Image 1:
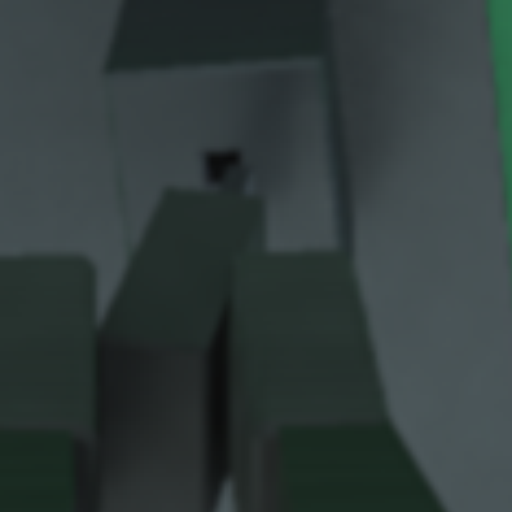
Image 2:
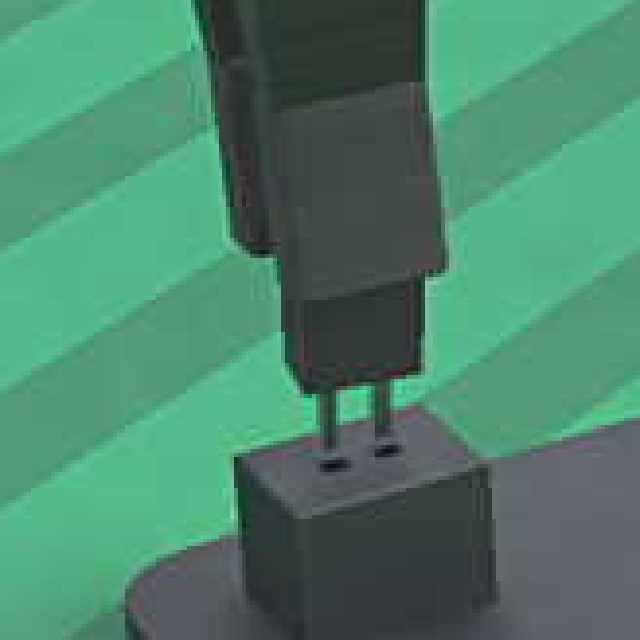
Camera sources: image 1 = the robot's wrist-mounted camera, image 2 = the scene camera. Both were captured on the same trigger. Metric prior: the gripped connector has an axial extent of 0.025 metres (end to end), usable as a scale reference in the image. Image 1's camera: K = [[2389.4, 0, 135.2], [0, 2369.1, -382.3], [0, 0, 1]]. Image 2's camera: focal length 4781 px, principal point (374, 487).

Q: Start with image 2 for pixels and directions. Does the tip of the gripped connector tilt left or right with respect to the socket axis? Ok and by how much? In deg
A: 3.3 deg left
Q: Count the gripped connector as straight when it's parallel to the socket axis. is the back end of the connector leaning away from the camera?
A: no
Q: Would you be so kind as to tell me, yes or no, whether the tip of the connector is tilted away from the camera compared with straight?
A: Yes
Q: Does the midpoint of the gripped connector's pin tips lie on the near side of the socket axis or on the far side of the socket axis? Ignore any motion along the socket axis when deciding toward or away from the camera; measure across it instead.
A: Far side
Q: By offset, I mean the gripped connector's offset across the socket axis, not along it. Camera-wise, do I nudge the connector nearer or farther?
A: nearer
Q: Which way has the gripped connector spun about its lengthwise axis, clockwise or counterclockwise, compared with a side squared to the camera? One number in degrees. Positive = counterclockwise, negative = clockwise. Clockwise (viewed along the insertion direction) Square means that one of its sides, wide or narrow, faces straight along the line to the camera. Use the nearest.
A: 18.8
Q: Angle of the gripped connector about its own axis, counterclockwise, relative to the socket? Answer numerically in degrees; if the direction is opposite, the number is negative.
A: -6.6
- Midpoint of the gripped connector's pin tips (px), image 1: (241, 214)
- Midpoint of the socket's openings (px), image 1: (228, 206)
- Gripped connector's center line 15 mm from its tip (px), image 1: (190, 339)
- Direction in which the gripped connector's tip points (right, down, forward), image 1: [0.23, -0.24, 0.94]
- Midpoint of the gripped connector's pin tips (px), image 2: (353, 439)
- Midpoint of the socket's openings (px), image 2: (359, 456)
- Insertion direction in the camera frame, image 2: [0.07, 0.87, 0.48]
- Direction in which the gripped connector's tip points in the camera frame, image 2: [0.00, 0.81, 0.59]
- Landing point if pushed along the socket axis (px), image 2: (354, 452)
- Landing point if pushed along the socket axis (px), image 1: (242, 204)
